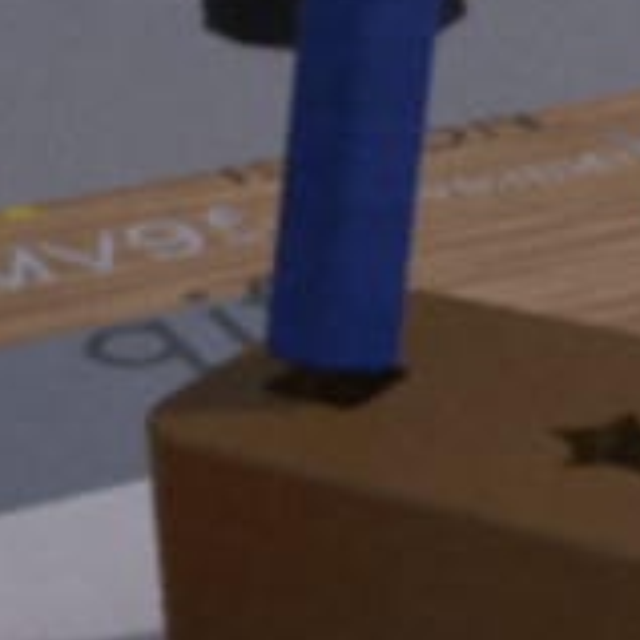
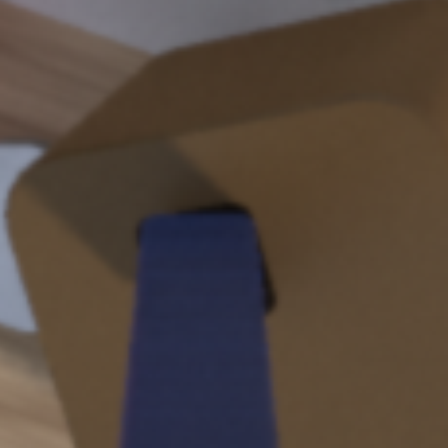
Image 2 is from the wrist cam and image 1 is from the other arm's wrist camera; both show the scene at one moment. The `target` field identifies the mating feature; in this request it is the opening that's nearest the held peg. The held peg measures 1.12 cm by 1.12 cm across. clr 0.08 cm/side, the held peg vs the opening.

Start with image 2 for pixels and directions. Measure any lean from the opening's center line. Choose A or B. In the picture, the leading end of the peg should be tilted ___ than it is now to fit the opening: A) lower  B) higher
B

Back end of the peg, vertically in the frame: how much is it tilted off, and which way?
4.5°, up

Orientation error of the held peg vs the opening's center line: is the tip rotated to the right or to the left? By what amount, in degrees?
15.8 degrees left

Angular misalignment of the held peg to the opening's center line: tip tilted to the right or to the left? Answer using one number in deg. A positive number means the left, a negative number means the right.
15.8

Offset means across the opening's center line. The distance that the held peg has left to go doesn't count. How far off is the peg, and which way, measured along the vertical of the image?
0.8 mm toward the top

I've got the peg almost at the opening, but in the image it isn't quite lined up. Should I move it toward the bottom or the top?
bottom

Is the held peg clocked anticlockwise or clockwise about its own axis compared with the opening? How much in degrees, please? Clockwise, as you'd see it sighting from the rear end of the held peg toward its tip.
15.3 degrees clockwise

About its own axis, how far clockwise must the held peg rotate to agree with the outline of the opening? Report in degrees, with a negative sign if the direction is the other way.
-15.3

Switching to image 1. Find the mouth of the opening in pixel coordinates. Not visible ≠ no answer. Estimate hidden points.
(336, 379)

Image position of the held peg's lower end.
(329, 362)

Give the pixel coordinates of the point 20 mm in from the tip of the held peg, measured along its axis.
(350, 180)

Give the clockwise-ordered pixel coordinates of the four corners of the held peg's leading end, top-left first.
(265, 354), (334, 352), (394, 370), (325, 373)

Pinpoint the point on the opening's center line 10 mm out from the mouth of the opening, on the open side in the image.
(332, 294)

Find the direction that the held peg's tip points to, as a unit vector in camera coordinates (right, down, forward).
[-0.12, 0.97, 0.19]

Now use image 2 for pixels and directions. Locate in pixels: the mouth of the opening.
(205, 267)

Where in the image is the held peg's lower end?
(198, 266)

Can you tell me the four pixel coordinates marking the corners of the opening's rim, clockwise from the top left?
(130, 219), (248, 198), (281, 314), (164, 332)

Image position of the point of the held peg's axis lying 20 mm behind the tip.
(198, 333)

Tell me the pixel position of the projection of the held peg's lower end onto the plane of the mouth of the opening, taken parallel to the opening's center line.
(203, 259)

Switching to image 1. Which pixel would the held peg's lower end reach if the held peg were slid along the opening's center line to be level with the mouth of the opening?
(330, 378)
